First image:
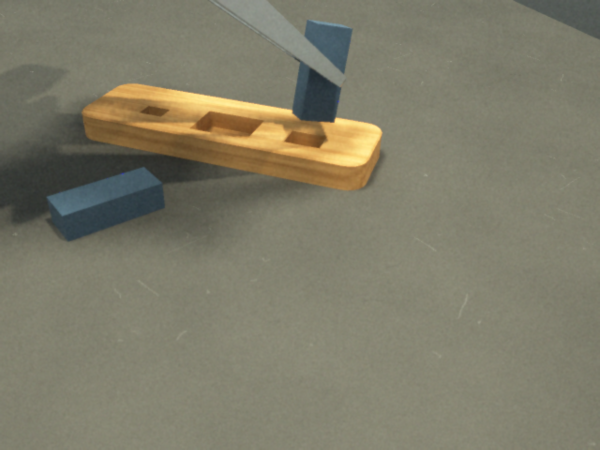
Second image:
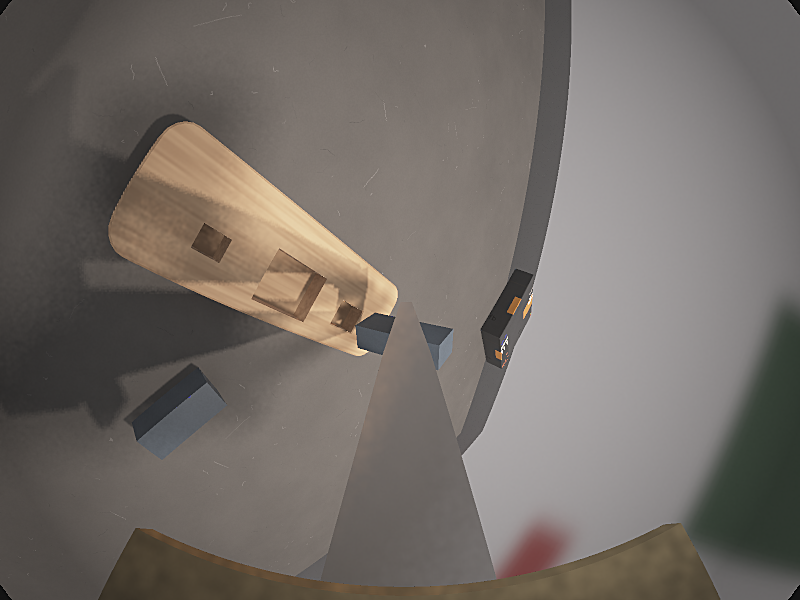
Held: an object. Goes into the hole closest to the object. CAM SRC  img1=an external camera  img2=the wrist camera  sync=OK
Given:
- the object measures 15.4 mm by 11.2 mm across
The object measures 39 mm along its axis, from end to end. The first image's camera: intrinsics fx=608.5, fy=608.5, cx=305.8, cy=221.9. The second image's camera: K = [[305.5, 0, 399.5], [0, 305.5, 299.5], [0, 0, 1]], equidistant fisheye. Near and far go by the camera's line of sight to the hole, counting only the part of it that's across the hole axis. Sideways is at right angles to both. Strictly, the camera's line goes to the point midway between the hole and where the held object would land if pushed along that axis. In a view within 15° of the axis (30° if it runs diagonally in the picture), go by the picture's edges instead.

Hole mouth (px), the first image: (305, 138)
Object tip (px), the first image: (313, 117)
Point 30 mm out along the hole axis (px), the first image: (307, 72)
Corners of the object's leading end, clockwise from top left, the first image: (291, 113), (324, 115), (334, 122), (300, 120)
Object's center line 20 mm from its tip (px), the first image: (321, 70)
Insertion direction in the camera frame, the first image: [-0.04, 0.82, 0.57]
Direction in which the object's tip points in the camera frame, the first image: [-0.17, 0.91, 0.39]
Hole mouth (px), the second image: (347, 317)
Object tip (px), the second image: (366, 329)
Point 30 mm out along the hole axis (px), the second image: (395, 345)
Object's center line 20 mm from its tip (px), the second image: (405, 339)
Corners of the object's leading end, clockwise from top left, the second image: (355, 325), (375, 312), (376, 333), (357, 347)
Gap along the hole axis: 10.7 mm
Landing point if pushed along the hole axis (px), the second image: (350, 320)
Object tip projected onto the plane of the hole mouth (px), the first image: (312, 140)

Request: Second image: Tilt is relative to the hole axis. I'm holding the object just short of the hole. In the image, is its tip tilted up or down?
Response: Down

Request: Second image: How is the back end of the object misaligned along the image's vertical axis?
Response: Tilted up

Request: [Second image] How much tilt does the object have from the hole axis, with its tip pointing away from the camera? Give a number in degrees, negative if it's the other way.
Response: -3

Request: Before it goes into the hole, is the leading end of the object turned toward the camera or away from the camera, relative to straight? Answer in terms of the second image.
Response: toward

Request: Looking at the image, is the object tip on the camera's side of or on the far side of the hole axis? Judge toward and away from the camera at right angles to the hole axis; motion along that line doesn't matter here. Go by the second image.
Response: Far side

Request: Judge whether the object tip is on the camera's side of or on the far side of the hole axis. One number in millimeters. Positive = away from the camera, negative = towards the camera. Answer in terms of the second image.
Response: 3.2

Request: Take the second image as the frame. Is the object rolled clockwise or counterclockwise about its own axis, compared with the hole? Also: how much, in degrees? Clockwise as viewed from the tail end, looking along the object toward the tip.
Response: 39 degrees counterclockwise

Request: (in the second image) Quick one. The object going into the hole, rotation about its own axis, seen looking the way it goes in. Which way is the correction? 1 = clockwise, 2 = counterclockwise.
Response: 1
